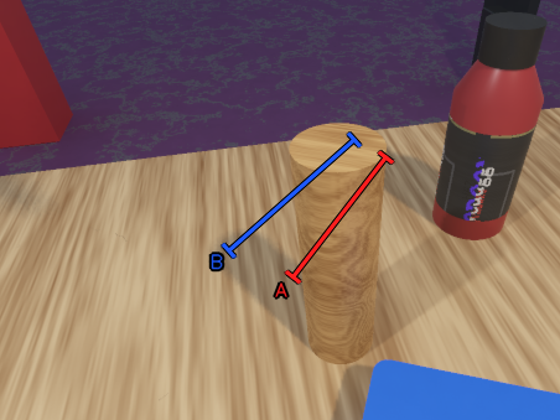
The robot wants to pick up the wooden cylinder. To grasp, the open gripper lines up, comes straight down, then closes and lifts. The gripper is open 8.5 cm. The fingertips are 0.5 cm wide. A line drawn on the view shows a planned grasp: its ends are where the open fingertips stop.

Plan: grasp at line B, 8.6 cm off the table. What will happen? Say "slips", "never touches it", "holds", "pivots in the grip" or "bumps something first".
slips
